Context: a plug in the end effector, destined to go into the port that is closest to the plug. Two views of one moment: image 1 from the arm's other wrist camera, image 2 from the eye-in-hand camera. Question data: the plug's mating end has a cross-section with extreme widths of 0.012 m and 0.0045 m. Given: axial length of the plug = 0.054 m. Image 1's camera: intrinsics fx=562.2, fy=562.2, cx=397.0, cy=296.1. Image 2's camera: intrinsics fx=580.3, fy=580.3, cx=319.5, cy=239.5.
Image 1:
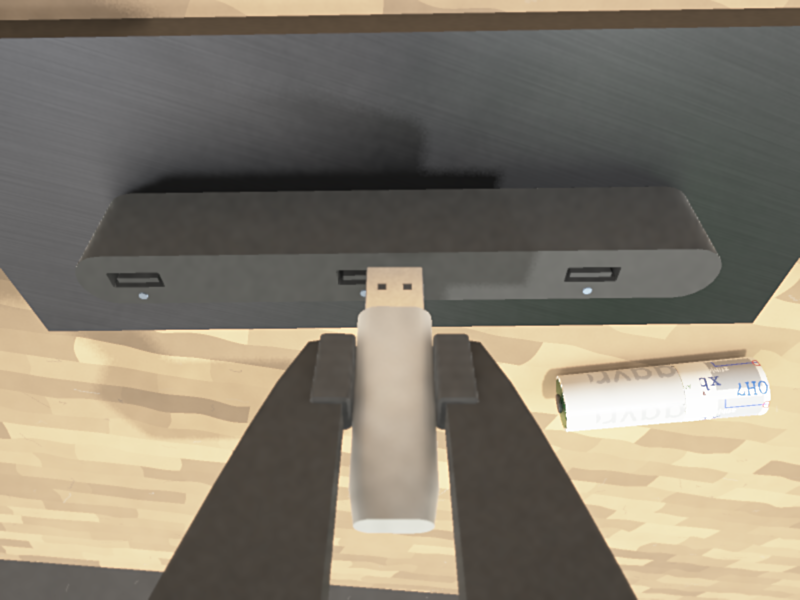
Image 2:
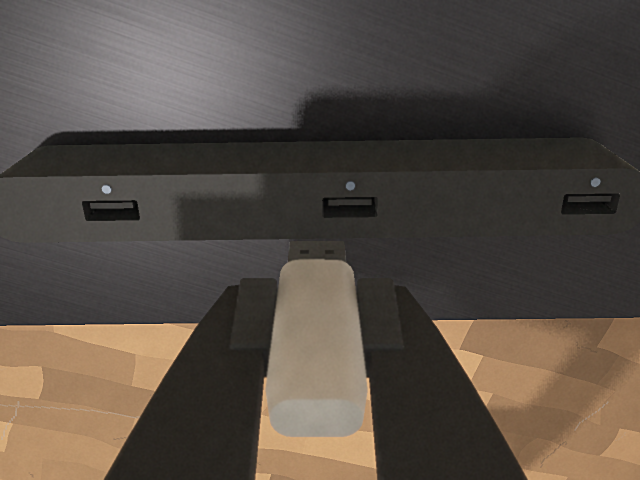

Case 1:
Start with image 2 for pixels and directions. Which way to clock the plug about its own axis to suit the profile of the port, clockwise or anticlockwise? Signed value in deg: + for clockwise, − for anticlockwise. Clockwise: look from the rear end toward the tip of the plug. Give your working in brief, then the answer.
Across its tip, its midline runs from (289, 249) to (344, 250)
Matched to the port, that would run from (289, 250) to (344, 249)
So it's rolled about 1° clockwise
So: -1
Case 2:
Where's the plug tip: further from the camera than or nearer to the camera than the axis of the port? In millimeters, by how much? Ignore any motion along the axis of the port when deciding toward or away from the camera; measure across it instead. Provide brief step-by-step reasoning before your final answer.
Image 2: tip at (317, 249), port at (350, 207)
Image 1: tip at (394, 273), port at (363, 277)
Let g be the gap along the axis, d the offset away from image 2's camera, and s the offset to the right in image 2
s ≈ -7.8 mm
In image 2 it looks 8.4 mm out along the axis: 0.4 g + 0.91 d + 0.07 s = 8.4
In image 1 it looks -1.2 mm out along the axis: 0.72 g - 0.69 d + 0.09 s = -1.2
Solving: g = 6.1 mm, d = 7.1 mm
So: 7.1 mm further
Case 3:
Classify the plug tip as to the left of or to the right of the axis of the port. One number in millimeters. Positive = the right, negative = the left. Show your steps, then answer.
Tip at (317, 249), port at (350, 207)
Gap along the axis ≈ 6.2 mm
Pushed straight in, it lands at (317, 237)
Its miss has a component of 34.4 px to the left
Scale that way ≈ 4.4 px/mm
Offset = 34.4 / 4.4 = 7.8 mm
So: -7.8
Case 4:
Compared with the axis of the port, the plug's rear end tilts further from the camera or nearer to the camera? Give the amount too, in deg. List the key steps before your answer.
If it were straight, the plug would be seen about 28° from end-on
It's seen about 25° from end-on
Its rear end leans 28 - 25 = 3° nearer to the camera, so its tip points further from the camera
So: 3° nearer
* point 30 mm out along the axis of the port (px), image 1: (357, 385)
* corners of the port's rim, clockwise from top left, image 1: (335, 270), (389, 269), (390, 284), (337, 284)
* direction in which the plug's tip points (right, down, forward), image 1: [0.00, -0.77, 0.64]
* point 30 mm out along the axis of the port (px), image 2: (358, 274)
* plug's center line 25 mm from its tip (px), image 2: (316, 309)
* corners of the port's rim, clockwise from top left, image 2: (322, 197), (378, 196), (377, 217), (322, 217)
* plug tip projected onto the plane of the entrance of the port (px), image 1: (394, 254)
